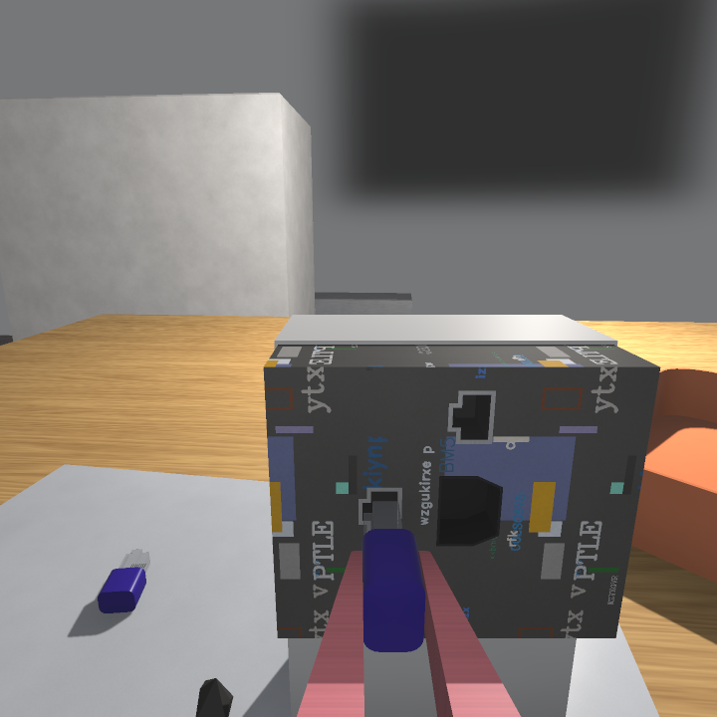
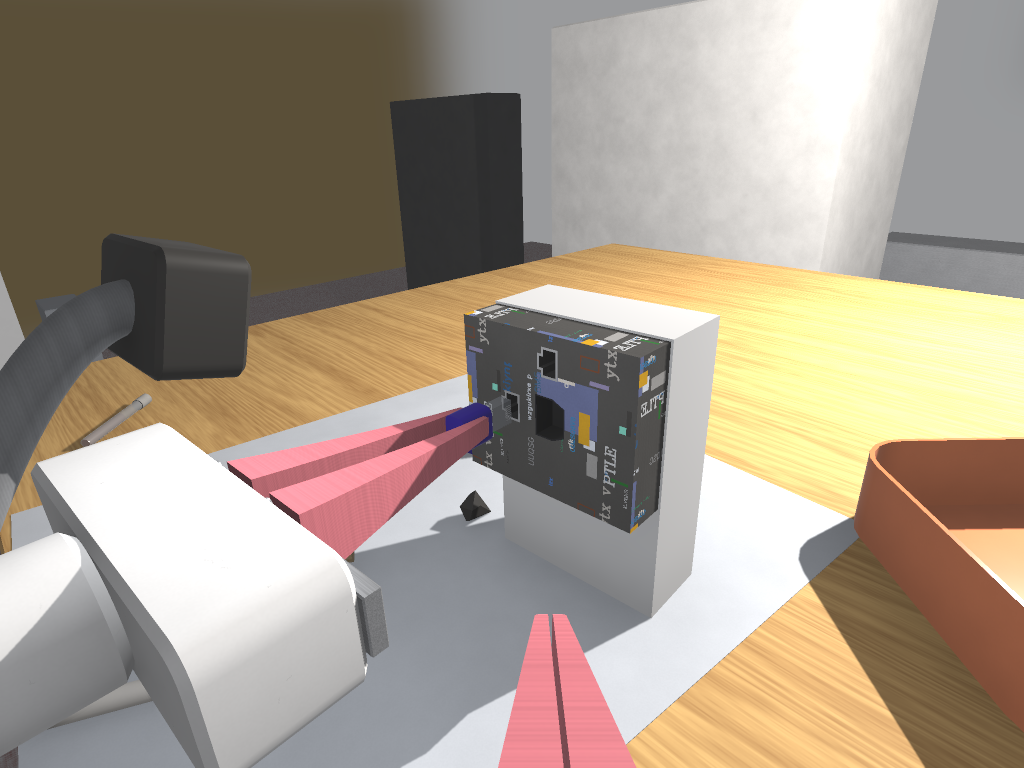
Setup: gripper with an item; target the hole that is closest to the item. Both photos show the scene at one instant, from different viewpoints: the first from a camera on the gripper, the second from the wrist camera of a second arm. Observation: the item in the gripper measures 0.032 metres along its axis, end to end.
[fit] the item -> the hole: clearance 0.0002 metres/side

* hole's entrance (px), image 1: (384, 511)
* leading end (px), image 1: (385, 521)
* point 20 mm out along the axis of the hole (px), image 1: (388, 561)
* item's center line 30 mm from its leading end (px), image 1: (393, 608)
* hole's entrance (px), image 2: (512, 406)
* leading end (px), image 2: (506, 409)
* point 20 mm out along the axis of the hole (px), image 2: (482, 421)
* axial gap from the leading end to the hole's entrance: 4.2 mm
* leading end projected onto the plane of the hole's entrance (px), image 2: (512, 406)
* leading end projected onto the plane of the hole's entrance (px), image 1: (384, 511)

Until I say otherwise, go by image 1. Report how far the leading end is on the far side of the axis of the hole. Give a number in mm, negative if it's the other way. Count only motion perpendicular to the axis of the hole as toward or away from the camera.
0.0
